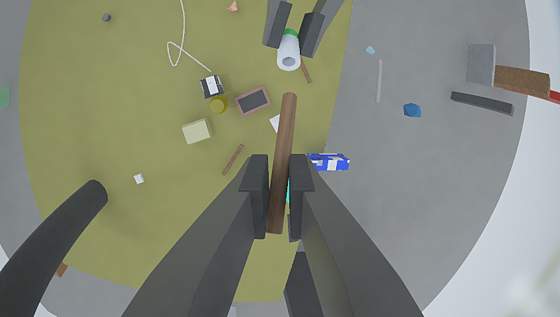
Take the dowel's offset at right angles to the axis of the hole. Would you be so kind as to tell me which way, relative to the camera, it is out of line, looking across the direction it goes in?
Away from the camera

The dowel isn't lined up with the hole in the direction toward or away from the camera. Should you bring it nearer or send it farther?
Nearer

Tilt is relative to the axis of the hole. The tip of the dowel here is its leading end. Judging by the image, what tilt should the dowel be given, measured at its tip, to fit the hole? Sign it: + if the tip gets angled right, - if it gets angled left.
-7°

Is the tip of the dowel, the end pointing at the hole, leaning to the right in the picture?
Yes

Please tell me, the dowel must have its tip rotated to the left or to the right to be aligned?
To the left.

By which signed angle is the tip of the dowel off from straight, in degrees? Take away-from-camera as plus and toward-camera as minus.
-3°

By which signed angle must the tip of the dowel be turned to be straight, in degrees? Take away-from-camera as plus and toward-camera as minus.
+3°

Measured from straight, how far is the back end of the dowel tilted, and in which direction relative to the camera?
3°, away from the camera
